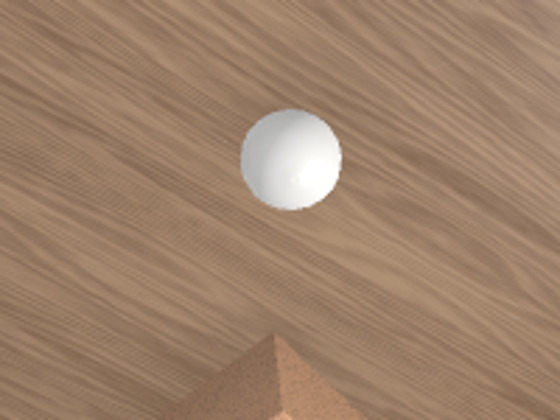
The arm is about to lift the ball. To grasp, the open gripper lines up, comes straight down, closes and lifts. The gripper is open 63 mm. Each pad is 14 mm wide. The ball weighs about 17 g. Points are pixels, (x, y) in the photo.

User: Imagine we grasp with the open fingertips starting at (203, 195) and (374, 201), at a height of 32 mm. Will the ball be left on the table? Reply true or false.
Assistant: true
